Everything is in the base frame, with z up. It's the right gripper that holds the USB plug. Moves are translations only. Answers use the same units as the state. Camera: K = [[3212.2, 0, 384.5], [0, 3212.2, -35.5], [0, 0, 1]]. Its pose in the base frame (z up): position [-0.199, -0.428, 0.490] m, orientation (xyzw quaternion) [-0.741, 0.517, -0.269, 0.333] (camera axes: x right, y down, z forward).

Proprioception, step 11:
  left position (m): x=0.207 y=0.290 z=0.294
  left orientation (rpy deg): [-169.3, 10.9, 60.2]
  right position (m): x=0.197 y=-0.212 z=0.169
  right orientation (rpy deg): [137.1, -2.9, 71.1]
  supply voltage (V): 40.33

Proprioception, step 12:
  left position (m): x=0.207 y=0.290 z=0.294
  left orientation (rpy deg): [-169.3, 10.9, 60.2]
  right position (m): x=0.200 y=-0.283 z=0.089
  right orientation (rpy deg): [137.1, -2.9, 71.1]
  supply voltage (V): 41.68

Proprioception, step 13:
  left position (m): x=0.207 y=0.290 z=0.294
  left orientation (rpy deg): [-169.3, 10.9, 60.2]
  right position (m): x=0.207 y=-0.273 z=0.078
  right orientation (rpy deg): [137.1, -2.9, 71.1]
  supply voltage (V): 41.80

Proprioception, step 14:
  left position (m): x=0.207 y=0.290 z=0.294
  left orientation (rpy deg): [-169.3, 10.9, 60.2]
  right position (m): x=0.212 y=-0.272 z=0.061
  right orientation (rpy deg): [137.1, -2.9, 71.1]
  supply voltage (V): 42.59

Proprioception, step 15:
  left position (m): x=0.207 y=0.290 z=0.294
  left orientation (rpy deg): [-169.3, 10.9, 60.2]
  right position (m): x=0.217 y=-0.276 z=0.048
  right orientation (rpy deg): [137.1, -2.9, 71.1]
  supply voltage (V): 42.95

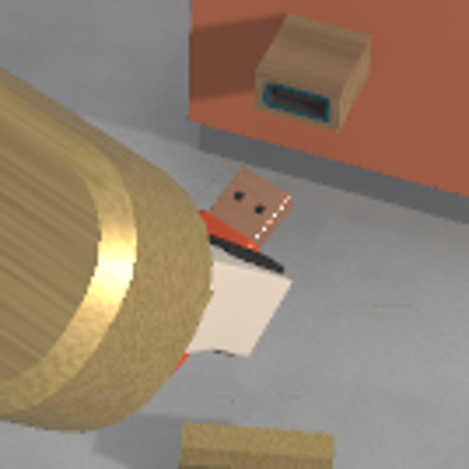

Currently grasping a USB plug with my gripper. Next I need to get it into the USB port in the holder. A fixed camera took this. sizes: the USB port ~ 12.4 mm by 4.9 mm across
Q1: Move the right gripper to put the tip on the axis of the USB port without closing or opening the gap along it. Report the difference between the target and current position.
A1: x=0.000 y=0.003 z=-0.001
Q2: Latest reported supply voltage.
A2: 42.95 V
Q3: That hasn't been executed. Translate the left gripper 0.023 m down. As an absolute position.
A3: x=0.207 y=0.290 z=0.271
